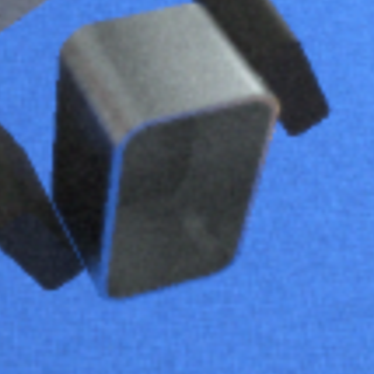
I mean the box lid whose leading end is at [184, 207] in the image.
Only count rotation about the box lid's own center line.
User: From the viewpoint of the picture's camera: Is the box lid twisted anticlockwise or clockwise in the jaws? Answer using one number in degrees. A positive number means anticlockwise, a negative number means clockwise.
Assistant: -31

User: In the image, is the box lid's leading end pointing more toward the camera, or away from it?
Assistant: toward

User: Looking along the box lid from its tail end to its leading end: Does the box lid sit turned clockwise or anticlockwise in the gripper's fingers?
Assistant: anticlockwise
